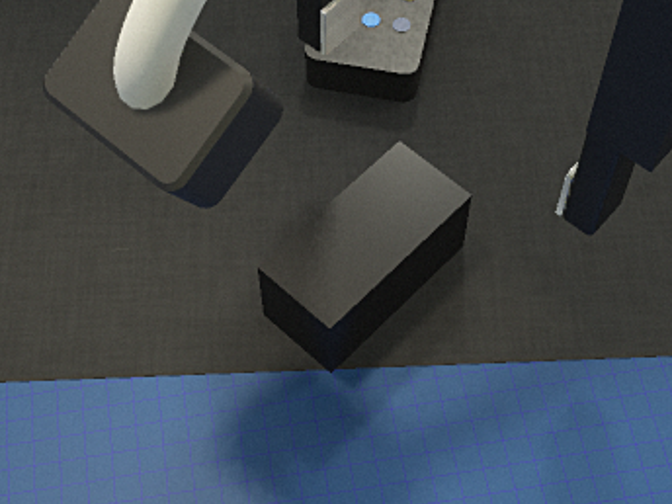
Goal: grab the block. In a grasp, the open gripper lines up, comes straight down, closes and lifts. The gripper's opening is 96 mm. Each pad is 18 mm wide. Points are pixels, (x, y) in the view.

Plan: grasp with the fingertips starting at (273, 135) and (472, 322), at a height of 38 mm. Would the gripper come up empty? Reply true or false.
true
